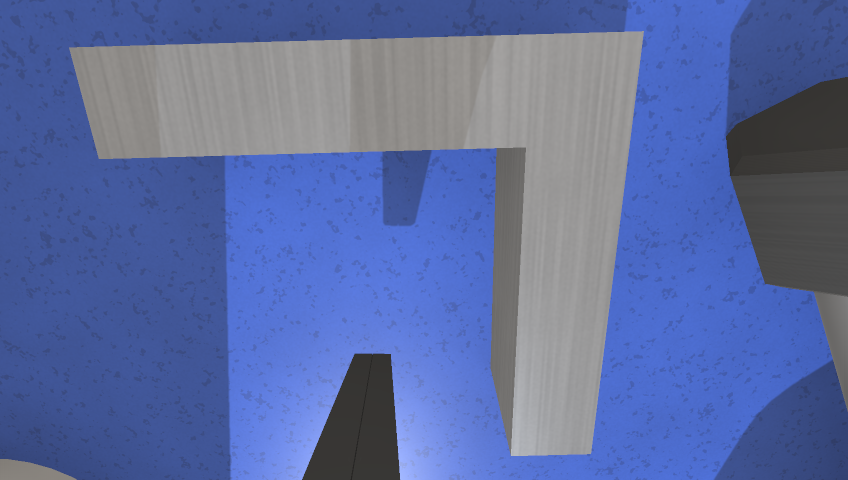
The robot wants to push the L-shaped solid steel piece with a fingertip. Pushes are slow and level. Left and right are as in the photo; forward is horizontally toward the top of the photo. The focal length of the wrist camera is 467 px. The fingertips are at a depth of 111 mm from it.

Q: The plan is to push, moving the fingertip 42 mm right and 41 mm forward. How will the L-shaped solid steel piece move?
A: It slides, and turns counterclockwise by about 20° (seen from above).
